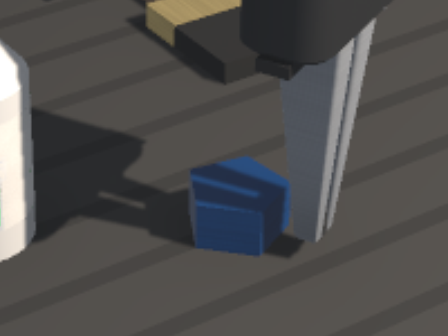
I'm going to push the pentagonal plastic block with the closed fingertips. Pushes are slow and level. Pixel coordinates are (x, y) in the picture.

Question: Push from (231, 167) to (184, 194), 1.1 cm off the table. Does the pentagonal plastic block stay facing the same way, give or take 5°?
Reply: No
